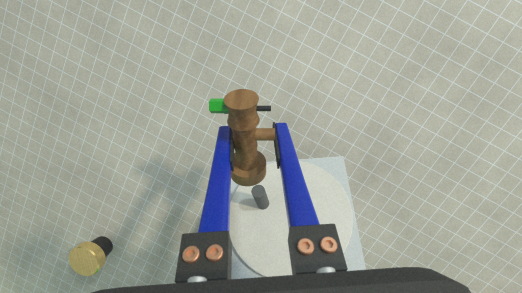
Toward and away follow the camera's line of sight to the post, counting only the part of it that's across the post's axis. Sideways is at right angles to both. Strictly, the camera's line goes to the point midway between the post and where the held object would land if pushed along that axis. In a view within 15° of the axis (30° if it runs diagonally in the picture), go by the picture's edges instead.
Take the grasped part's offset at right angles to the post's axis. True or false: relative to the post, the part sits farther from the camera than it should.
False

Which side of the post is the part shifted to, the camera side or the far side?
The camera side, 2 mm.

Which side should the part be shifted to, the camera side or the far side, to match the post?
The far side, 2 mm.

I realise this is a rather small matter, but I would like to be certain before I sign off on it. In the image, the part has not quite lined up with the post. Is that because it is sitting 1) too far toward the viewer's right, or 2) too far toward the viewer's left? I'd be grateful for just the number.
2

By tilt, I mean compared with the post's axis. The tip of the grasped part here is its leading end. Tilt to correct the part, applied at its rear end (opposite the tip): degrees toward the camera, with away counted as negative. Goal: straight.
5°

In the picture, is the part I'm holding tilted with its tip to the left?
Yes
